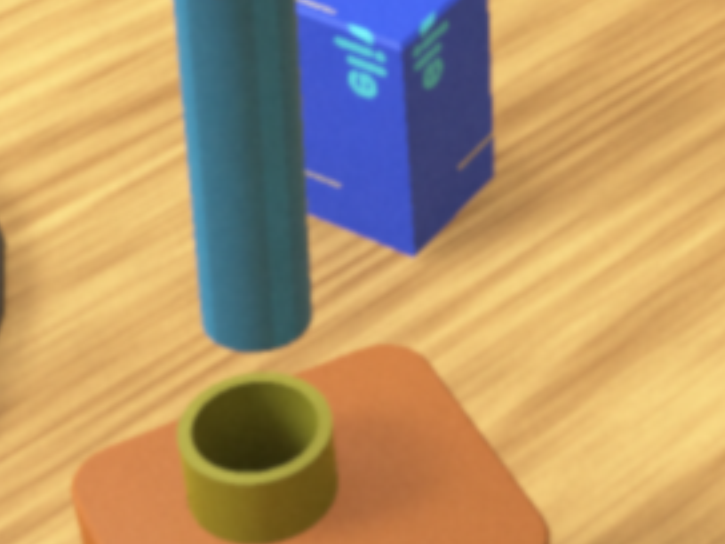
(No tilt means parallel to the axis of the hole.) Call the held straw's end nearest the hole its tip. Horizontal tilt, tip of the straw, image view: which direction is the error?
Left
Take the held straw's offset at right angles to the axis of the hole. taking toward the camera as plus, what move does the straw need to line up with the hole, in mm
-1 mm
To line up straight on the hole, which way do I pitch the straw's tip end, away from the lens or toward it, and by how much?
Away from the lens, 3°
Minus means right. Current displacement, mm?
-2 mm
